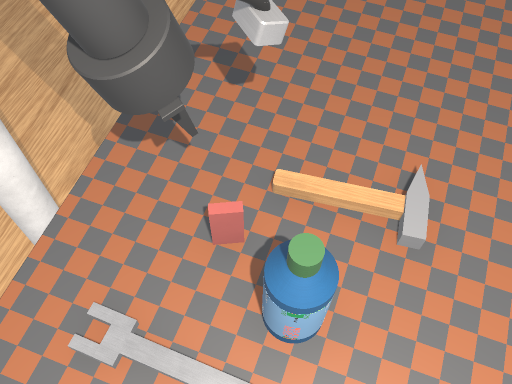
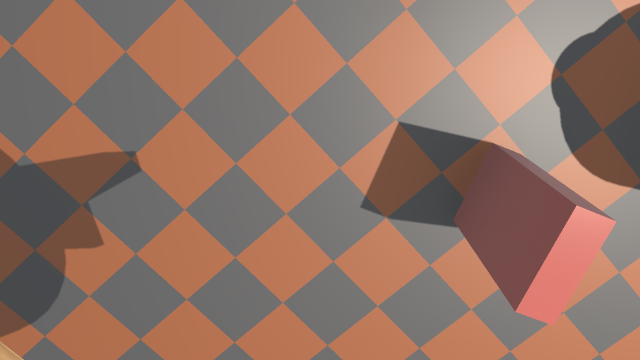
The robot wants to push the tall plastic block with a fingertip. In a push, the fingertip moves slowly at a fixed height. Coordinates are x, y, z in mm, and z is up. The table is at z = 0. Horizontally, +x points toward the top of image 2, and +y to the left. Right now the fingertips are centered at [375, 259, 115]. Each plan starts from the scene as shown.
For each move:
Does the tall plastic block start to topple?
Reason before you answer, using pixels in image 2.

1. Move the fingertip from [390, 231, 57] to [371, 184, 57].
Center of mass: [518, 220]
Path: [423, 202] to [575, 261]
The push is 57 mm up, and the edge of the base is 6 mm past the center of mass.
Tipping takes table friction over about 0.1, and most tables have more.
Answer: Yes.

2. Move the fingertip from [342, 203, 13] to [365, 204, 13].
Center of mass: [518, 220]
Path: [466, 279] to [466, 223]
The push is 13 mm up, and the edge of the base is 17 mm past the center of mass.
Tipping takes table friction over about 1.3, and most tables have less.
Answer: No.
